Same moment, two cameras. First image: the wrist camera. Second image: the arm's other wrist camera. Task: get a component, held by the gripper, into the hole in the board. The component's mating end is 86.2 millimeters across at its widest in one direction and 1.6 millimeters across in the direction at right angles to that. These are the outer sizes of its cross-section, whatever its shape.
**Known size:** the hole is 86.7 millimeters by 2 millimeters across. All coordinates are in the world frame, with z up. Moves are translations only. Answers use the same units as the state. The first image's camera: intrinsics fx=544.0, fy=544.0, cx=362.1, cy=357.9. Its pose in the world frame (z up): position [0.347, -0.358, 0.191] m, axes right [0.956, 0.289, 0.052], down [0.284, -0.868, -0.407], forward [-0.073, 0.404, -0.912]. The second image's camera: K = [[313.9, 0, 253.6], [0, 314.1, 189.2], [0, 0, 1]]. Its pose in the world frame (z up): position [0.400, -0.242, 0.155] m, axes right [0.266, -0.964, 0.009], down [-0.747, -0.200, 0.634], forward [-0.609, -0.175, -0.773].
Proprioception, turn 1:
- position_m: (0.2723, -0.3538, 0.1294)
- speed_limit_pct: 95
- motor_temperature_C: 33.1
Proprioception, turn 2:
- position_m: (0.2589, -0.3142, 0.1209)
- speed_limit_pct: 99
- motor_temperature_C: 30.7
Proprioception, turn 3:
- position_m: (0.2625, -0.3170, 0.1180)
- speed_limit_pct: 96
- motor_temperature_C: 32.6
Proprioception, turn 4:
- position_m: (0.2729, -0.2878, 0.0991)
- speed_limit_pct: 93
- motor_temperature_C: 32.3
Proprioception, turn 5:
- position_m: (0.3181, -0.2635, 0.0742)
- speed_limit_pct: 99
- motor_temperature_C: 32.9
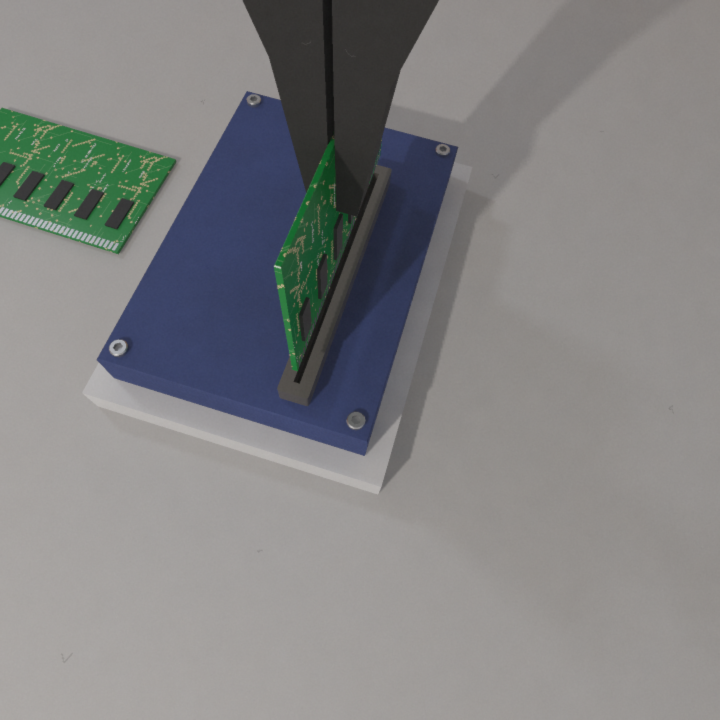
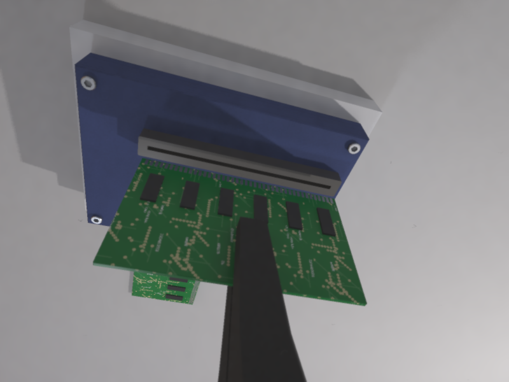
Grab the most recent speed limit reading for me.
99%
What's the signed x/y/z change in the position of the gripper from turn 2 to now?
(0.0592, 0.0507, -0.0467)
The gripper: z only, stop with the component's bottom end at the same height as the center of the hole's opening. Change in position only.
(0.0000, 0.0000, -0.0088)
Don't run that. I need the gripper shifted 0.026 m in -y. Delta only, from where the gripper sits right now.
(0.0000, -0.0260, 0.0000)
